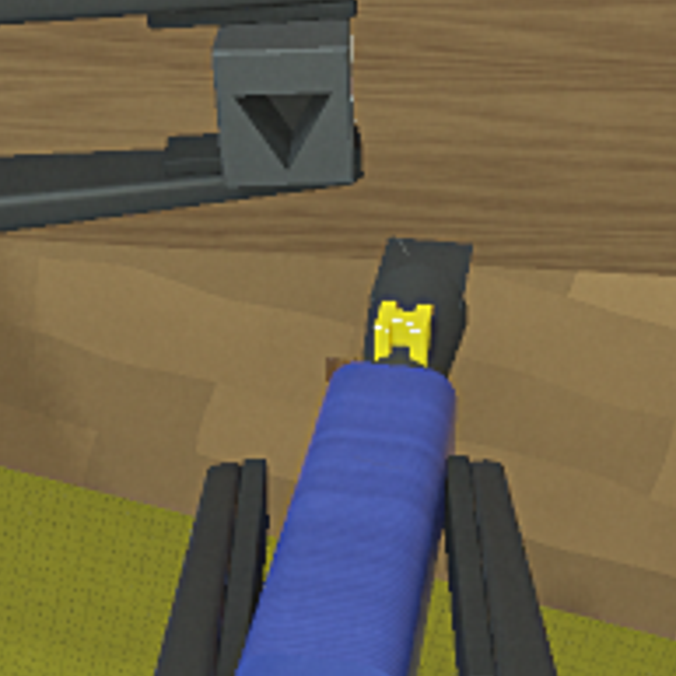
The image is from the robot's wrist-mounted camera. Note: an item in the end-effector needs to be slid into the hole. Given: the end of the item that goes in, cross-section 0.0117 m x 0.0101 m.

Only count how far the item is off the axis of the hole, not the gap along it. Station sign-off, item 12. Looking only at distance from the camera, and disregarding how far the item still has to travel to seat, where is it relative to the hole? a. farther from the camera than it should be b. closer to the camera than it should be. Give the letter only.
a
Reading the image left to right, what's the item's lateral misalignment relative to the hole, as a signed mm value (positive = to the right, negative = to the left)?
+19.6 mm
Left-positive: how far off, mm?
-19.6 mm
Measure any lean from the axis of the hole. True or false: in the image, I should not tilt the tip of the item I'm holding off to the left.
False
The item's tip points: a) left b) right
b
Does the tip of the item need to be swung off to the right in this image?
No.
